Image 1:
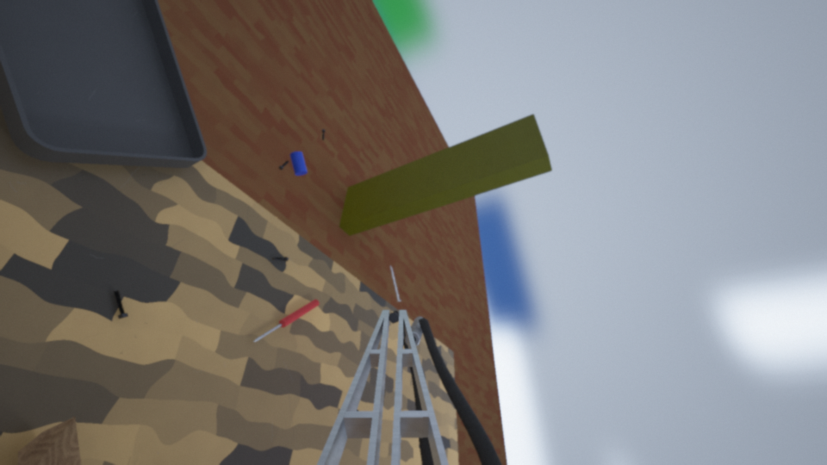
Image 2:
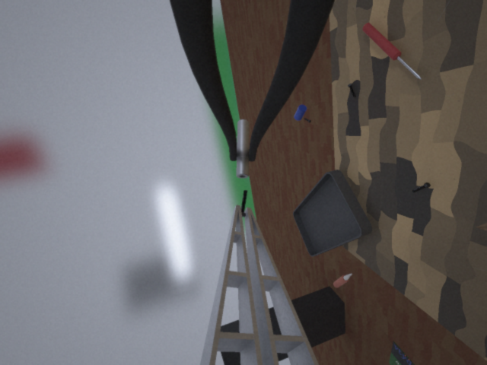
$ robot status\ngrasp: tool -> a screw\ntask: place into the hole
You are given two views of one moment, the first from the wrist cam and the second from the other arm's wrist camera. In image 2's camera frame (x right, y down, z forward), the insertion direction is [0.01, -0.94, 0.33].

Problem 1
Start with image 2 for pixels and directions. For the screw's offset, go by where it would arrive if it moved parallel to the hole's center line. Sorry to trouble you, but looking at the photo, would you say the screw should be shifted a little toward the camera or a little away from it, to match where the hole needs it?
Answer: toward
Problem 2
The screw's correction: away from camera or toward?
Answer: Toward the camera.
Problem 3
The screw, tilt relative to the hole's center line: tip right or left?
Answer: Right
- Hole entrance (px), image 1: [412, 339]
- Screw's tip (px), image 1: [395, 313]
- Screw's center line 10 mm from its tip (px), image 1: [394, 315]
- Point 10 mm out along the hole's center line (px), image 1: [409, 345]
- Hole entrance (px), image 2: [242, 176]
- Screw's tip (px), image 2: [245, 190]
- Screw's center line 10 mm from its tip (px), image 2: [243, 204]
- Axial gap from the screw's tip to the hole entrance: 4.5 mm
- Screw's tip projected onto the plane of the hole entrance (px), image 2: [245, 184]
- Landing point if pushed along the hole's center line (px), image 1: [397, 311]
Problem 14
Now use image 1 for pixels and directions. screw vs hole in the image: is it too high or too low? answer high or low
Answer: high
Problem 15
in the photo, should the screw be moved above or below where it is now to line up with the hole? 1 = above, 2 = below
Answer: 2
